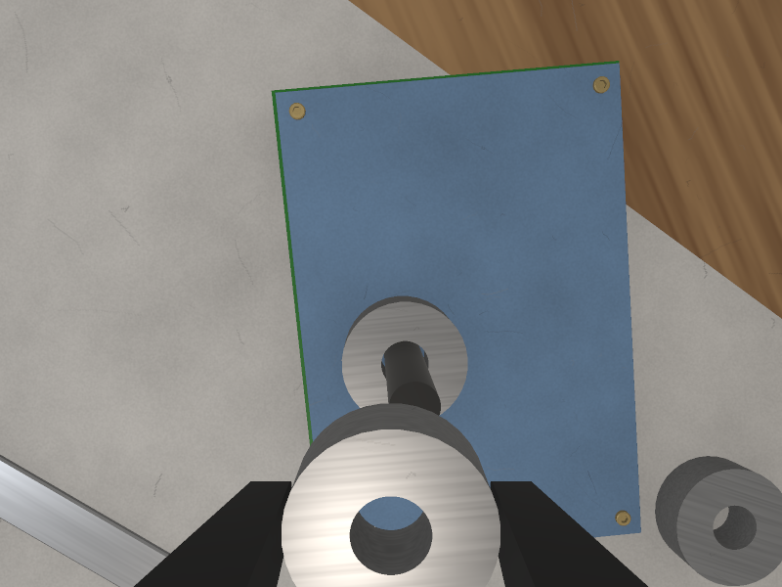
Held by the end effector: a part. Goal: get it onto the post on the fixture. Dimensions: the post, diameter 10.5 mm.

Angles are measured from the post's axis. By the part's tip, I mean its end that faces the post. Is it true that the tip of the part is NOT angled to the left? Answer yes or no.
yes

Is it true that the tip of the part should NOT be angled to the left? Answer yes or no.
no

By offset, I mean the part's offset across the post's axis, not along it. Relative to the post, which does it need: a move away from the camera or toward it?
toward

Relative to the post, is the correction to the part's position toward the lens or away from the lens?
Toward the lens

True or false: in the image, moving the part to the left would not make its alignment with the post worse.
False

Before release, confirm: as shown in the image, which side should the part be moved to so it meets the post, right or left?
Right
